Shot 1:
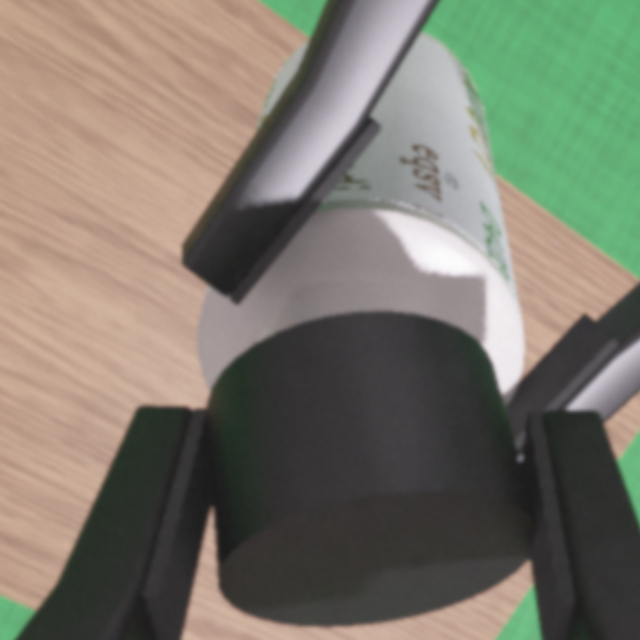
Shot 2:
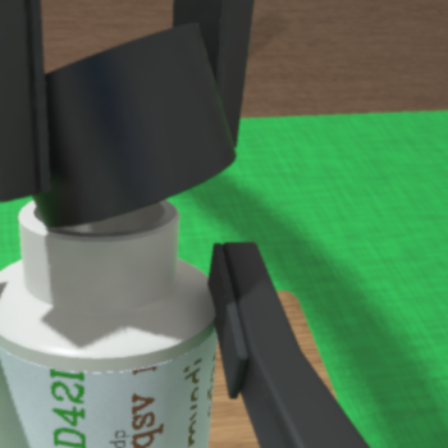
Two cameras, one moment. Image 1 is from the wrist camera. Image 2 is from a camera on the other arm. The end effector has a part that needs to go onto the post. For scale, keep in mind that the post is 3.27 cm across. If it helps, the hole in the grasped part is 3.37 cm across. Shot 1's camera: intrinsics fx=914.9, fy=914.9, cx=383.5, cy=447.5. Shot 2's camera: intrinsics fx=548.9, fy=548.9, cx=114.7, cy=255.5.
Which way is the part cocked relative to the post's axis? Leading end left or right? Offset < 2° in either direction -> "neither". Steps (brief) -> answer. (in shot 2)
Leading end at (138, 189)
20 mm back along its center line: (101, 82)
If it were straight, that would be at (139, 76)
The difference has a component of 38.9 px left
At about 5.76 px/mm, that's 38.9 / 5.76 = 6.8 mm
Its rear end leans asin(6.8 / 20) = 20° that way, so its leading end points right
=> right
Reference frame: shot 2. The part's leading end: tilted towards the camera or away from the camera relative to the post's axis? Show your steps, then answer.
If it were straight, the part would be seen about 74° from end-on
It's seen about 81° from end-on
Its rear end leans 81 - 74 = 7° away from the camera, so its leading end points towards the camera
=> towards
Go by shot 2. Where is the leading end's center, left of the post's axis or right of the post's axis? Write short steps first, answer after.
Leading end at (138, 189), post at (99, 209)
Gap along the axis ≈ 6.7 mm
Pushed straight on, it lands at (137, 223)
Its miss has a component of 38.0 px right
Scale that way ≈ 5.07 px/mm
Offset = 38.0 / 5.07 = 7.5 mm
=> right
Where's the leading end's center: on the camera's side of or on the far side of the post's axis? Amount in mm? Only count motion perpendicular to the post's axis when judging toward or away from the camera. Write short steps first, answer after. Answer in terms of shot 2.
Shot 2: leading end at (138, 189), post at (99, 209)
Shot 1: leading end at (353, 402), post at (355, 435)
Let g be the gap along the axis, d the offset away from shot 2's camera, and s the offset to the right in shot 2
s ≈ 7.5 mm
In shot 2 it looks 3.7 mm out along the axis: 0.95 g + 0.31 d - 0.01 s = 3.7
In shot 1 it looks -0.6 mm across the axis (right is positive): -0.63 d - 0.78 s = -0.6
Solving: g = 6.7 mm, d = -8.3 mm
=> camera's side, 8.3 mm
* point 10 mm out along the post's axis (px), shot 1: (352, 483)
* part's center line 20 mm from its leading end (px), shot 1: (376, 542)
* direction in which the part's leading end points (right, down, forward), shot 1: [-0.15, -0.85, 0.50]
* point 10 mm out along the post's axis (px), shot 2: (98, 161)
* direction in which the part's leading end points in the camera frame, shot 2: [0.34, 0.91, 0.26]
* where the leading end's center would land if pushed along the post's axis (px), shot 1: (355, 371)
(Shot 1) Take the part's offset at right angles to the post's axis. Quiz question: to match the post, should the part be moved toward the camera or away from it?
Away from it
